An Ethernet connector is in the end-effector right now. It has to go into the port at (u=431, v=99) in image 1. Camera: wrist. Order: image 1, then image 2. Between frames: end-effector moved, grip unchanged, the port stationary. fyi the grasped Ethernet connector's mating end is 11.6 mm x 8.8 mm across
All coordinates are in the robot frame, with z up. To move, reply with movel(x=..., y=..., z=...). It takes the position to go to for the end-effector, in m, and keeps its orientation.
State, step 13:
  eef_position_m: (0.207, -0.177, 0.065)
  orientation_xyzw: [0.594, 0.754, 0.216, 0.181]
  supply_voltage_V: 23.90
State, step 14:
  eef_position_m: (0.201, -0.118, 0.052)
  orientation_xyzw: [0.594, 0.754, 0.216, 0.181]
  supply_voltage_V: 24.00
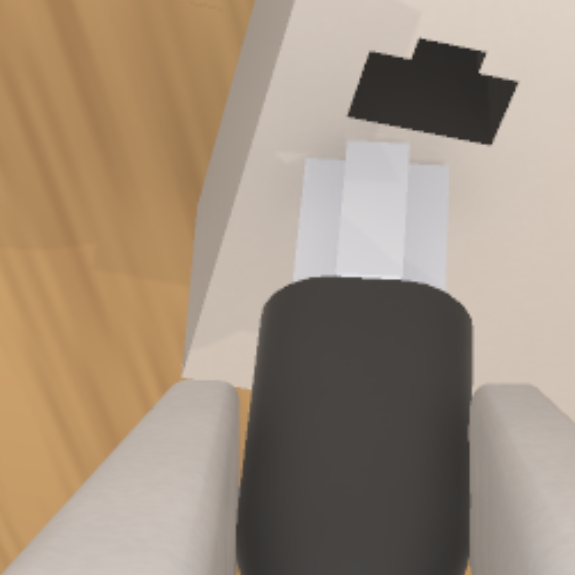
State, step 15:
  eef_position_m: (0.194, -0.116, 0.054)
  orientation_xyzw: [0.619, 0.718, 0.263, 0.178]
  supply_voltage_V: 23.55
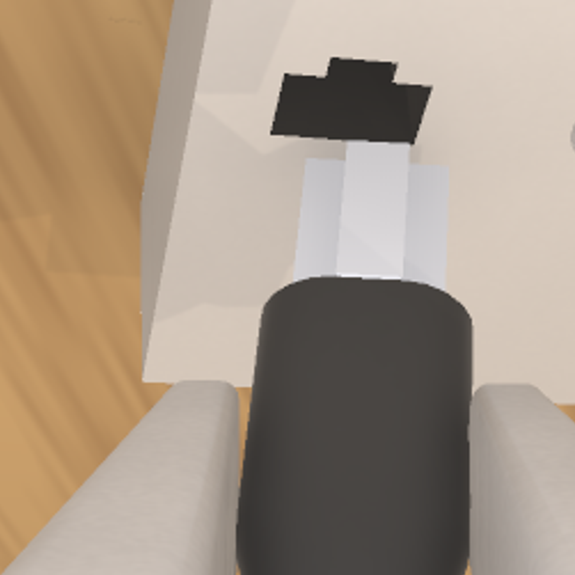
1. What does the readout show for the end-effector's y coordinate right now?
-0.116
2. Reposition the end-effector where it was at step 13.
movel(x=0.207, y=-0.177, z=0.065)
